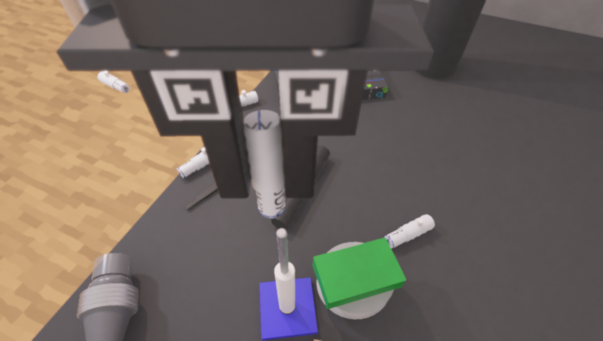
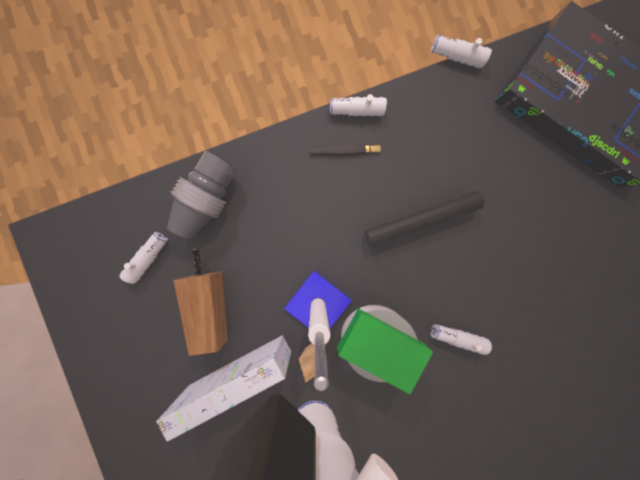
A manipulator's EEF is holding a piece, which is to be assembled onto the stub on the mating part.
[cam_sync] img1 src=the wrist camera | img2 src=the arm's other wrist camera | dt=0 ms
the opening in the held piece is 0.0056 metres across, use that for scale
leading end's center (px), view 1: (272, 208)
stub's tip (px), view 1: (281, 232)
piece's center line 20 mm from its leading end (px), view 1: (268, 174)
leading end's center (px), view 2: (314, 423)
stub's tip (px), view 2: (321, 385)
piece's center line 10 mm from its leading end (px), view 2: (318, 449)
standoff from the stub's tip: 22.1 mm
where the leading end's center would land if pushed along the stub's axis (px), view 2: (314, 378)
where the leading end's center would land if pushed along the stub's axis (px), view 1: (274, 232)
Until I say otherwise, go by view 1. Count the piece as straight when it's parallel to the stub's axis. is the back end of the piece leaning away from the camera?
yes
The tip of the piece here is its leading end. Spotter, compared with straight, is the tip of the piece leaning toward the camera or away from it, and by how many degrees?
Toward the camera, 10°
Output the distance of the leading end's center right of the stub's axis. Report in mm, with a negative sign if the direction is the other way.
-3.5
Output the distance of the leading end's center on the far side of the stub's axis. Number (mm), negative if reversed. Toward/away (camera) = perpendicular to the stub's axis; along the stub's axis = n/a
+0.5
